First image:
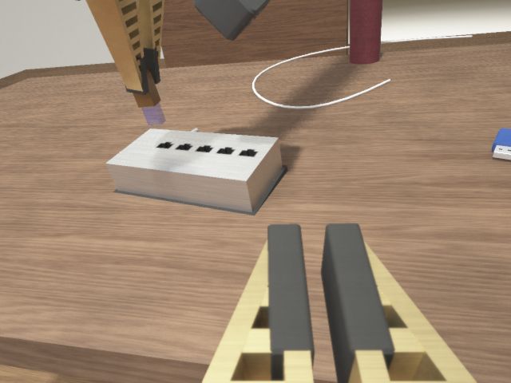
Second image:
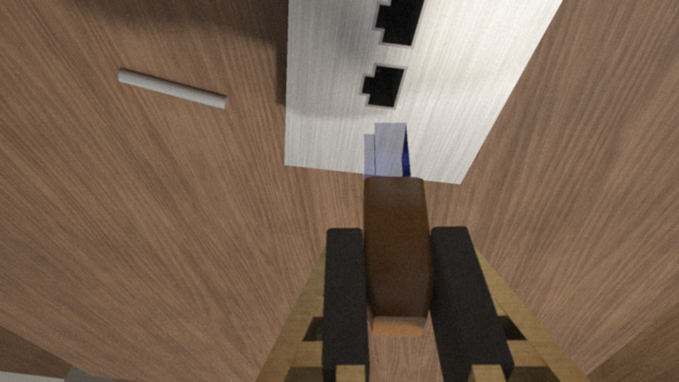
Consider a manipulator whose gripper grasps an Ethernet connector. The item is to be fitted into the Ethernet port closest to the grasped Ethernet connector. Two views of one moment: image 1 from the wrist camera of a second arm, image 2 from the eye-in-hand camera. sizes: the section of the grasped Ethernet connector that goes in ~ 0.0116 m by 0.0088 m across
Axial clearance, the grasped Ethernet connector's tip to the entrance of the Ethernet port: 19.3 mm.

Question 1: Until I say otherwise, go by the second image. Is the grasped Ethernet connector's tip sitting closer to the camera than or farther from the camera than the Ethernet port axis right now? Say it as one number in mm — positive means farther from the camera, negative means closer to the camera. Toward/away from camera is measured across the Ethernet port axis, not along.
0.0
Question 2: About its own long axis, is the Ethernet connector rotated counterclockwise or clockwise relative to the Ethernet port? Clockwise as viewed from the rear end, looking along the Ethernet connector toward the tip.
counterclockwise
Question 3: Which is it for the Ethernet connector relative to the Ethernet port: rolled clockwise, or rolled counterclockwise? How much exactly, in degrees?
9 degrees counterclockwise
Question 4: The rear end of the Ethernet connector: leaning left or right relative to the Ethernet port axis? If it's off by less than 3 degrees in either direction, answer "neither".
neither
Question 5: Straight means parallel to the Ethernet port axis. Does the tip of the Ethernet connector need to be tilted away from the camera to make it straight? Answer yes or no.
yes
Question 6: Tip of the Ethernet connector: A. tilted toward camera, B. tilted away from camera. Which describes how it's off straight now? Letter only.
A
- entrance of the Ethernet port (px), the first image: (164, 145)
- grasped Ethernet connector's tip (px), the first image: (157, 123)
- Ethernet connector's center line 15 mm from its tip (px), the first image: (150, 104)
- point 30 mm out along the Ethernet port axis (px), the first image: (152, 109)
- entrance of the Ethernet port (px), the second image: (385, 87)
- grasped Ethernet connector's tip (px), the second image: (388, 141)
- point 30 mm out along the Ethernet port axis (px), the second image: (390, 177)
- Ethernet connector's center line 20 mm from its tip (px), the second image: (392, 217)
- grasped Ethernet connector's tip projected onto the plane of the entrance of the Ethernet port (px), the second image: (385, 87)
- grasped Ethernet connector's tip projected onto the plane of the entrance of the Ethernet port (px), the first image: (164, 145)
